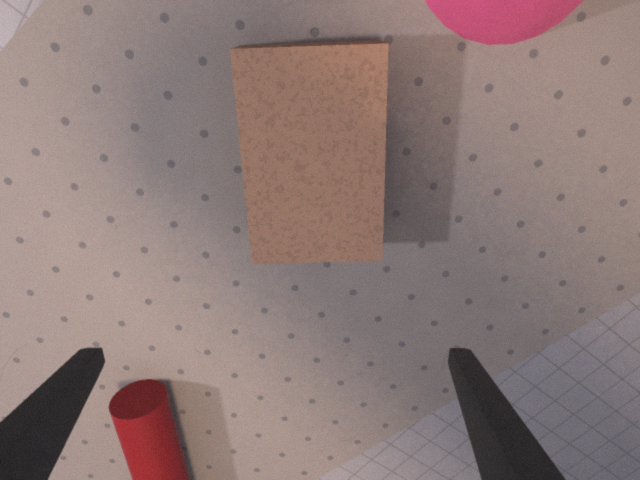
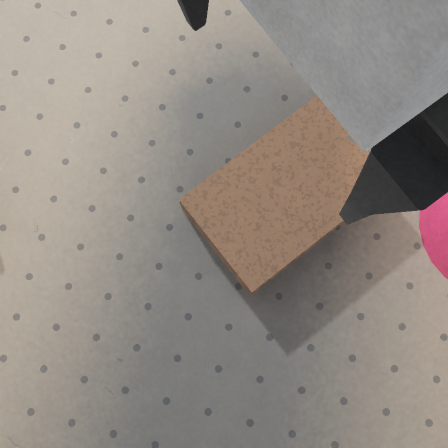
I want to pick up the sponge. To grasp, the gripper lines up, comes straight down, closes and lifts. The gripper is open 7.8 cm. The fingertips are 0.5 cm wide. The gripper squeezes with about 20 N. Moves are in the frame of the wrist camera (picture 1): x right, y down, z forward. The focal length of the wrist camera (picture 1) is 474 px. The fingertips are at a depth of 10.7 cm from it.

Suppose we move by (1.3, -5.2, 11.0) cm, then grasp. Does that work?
Yes

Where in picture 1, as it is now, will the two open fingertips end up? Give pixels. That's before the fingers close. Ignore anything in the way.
(240, 183) and (410, 183)

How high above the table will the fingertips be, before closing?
0.8 cm

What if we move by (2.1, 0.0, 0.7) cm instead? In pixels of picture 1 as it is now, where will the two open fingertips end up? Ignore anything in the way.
(205, 347) and (528, 347)

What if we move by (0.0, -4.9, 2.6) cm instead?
(146, 156) and (423, 156)
